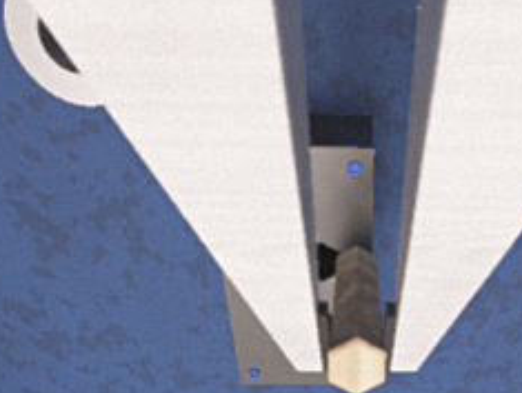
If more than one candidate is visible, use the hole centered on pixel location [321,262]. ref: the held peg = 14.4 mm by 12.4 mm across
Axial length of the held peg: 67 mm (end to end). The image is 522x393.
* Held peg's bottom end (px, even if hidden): [356, 266]
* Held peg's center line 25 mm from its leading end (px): [356, 296]
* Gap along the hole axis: 2.3 mm
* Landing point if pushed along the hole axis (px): [357, 263]
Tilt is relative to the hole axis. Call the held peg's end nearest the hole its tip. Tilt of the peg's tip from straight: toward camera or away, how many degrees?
Away, 10°
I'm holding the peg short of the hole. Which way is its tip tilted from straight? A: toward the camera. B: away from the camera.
B
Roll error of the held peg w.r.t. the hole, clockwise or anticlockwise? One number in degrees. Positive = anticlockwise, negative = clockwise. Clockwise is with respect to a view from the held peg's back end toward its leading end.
0
